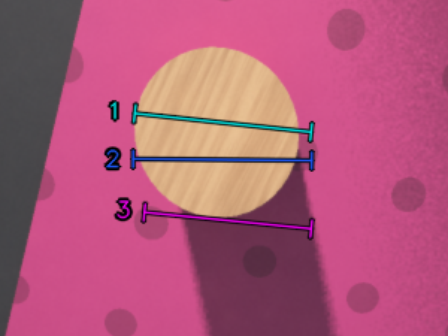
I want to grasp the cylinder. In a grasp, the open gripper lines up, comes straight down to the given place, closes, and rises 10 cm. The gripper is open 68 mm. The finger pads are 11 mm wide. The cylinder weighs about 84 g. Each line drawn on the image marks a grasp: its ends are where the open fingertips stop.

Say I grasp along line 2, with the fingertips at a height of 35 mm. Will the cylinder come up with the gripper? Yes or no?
Yes
